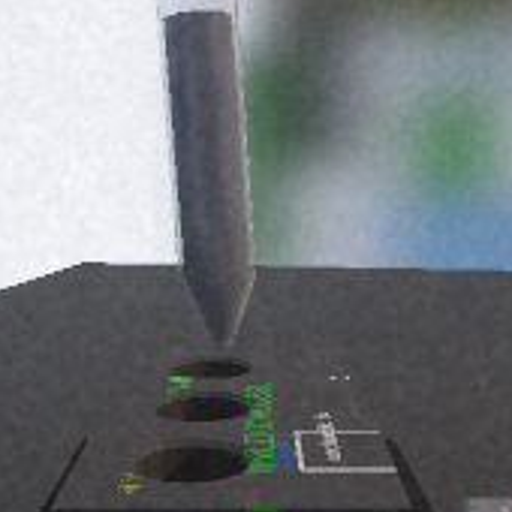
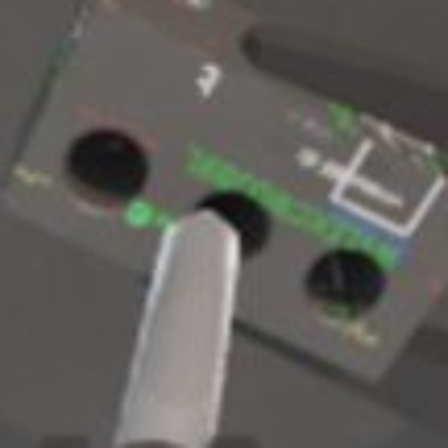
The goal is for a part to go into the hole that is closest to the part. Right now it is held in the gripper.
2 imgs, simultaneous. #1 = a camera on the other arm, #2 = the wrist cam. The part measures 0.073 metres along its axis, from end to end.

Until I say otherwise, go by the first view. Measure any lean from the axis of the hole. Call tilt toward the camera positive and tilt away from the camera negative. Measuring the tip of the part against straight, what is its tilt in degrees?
+4.6°
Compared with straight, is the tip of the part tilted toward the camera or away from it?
The tip is tilted 4.6° toward the camera.
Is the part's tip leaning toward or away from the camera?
It's leaning toward the camera.
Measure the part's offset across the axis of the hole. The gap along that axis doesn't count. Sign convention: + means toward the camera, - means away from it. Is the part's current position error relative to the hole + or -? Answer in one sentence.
The error is -.
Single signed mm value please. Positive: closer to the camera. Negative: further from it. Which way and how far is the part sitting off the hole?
-5.2
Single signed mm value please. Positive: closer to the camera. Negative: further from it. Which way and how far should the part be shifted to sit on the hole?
5.2
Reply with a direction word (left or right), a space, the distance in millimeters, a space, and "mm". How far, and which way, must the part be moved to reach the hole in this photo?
left 2.7 mm
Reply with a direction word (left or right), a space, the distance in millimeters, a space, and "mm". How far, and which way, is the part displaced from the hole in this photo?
right 2.7 mm
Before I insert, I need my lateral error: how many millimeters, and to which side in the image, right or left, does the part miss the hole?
2.7 mm, right
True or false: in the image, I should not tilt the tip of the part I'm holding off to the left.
False
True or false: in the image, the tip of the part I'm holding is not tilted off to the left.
True
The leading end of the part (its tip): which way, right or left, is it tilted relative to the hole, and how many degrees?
Right, 3.7°
